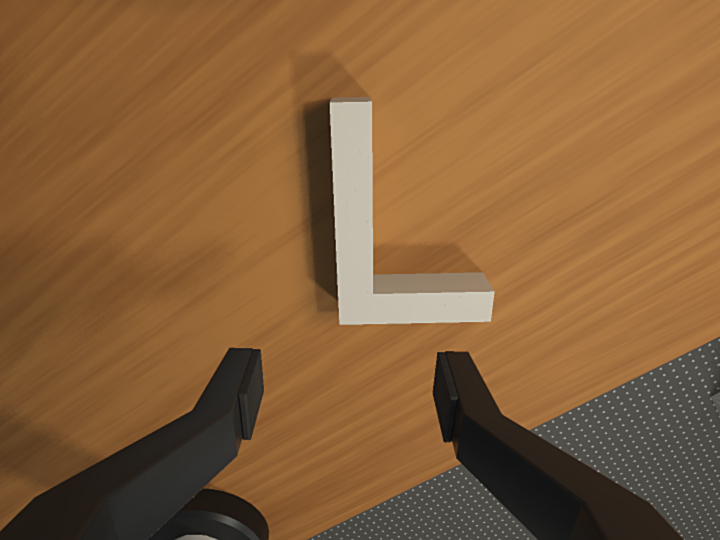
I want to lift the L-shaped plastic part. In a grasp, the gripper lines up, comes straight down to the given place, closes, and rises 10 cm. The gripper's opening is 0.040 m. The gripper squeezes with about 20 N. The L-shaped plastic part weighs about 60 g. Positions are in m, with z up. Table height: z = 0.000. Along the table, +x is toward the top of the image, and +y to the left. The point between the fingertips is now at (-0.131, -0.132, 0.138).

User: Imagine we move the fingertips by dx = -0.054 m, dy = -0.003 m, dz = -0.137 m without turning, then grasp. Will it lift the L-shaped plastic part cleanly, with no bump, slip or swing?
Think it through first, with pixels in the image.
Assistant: Open fingertips: (322, 293) and (394, 295)
Their height above the table: 0.001 m
Way in: a finger hits the L-shaped plastic part at (397, 323).
Answer: No

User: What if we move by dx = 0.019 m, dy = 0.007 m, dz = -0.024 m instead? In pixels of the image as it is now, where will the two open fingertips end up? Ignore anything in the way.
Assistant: (244, 254) and (397, 257)

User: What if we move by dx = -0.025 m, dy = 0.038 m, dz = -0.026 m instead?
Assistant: (162, 383) and (293, 385)
